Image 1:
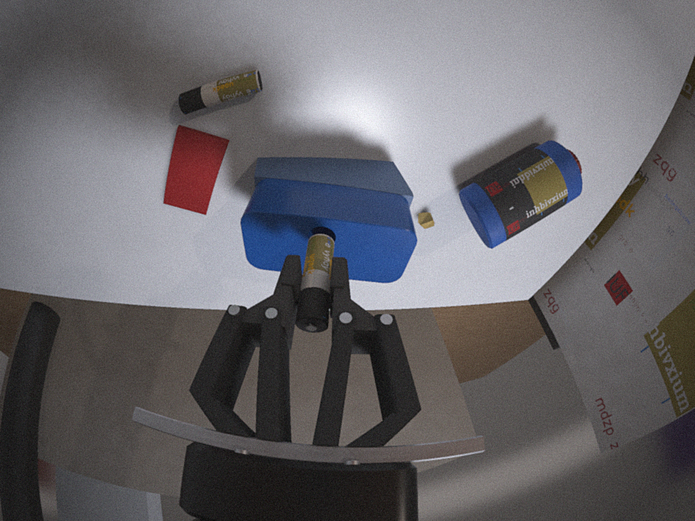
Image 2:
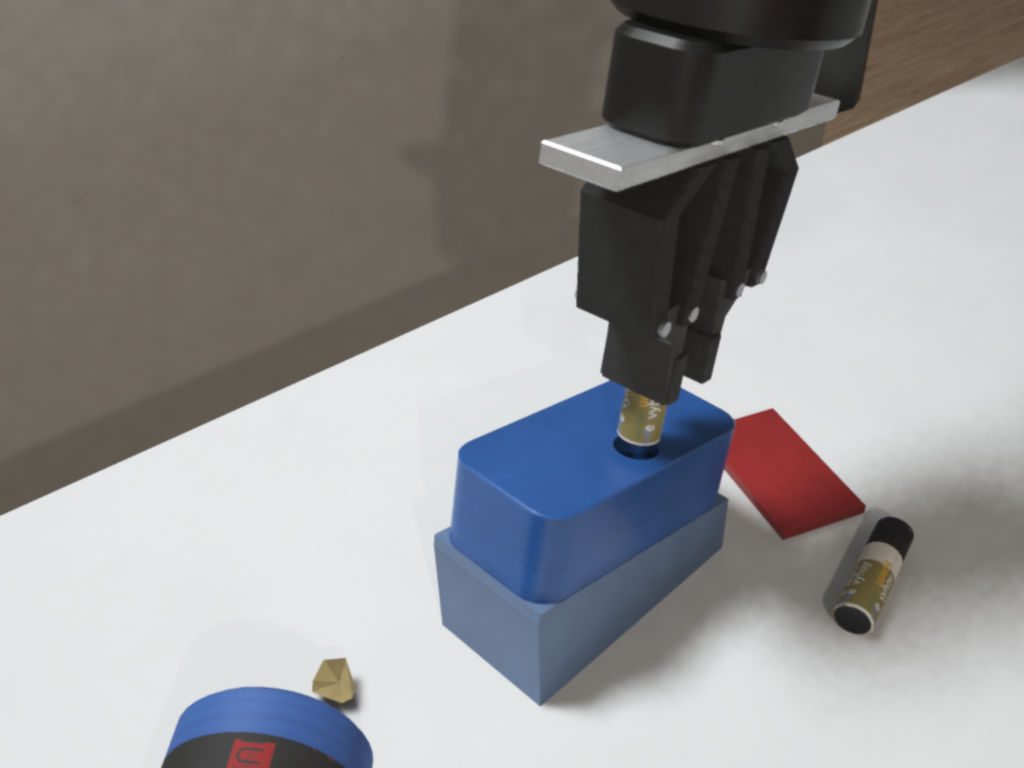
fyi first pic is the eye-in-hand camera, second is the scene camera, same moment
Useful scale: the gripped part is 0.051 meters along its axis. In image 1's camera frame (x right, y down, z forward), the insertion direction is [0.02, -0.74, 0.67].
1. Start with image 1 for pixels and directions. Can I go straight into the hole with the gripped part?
Yes. It's lined up and straight, so push it straight in.
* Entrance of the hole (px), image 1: (321, 237)
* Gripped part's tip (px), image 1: (321, 243)
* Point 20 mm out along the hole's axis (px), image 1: (318, 264)
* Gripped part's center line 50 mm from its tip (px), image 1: (311, 325)
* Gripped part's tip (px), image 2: (638, 434)
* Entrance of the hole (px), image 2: (636, 446)
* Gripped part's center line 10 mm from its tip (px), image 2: (643, 408)
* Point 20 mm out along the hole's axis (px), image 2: (646, 395)
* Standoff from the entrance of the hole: 4.9 mm
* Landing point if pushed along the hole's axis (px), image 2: (636, 446)
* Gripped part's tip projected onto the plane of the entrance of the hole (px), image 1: (321, 237)

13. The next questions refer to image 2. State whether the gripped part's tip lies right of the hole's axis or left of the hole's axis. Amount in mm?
0.0 mm
